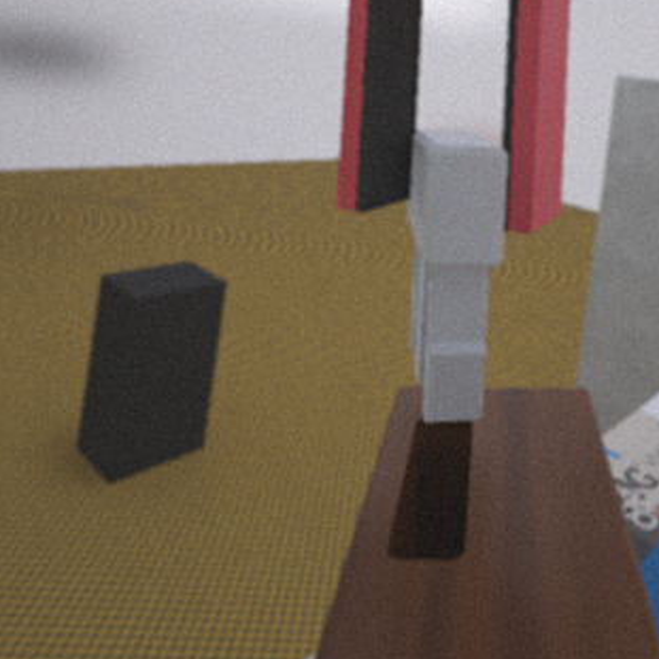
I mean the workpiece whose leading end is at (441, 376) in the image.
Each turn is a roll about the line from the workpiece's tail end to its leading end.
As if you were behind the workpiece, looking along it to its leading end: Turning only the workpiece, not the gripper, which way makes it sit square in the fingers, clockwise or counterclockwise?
Clockwise
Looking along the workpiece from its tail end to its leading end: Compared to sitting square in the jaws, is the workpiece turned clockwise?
No
